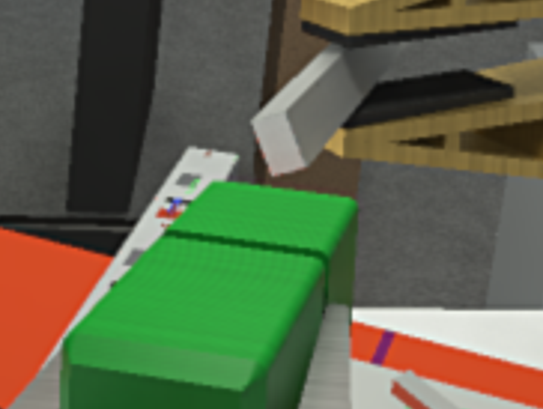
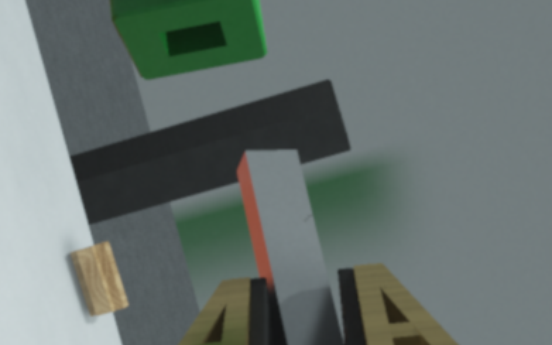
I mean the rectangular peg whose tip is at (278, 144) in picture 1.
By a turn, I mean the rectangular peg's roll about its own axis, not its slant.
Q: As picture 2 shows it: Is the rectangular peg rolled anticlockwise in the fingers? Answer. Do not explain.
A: No

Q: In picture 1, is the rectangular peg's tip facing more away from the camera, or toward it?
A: Toward

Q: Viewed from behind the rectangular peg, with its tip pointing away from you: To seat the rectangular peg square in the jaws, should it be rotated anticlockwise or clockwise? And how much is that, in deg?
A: Anticlockwise, 21°

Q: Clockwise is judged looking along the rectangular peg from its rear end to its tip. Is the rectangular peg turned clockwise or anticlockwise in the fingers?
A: Clockwise
